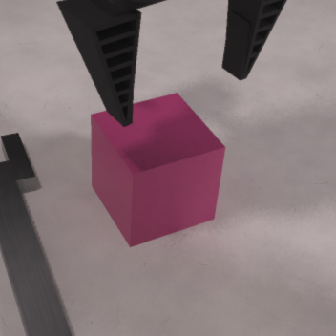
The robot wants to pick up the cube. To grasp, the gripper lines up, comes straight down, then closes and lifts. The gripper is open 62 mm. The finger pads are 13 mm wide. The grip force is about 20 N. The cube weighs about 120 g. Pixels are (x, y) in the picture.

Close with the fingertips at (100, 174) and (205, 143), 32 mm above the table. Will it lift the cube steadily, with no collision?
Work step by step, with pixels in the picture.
Way in: clear.
The fingers overlap it by 19 mm from their tips.
Width at the pads: 50 mm
Once gripped, the pads press on it head-on.
Weight: about 120 g
Center of mass: (154, 168), 1 mm horizontally from the middle of where it's gripped
The pads can hold that.
Answer: Yes.
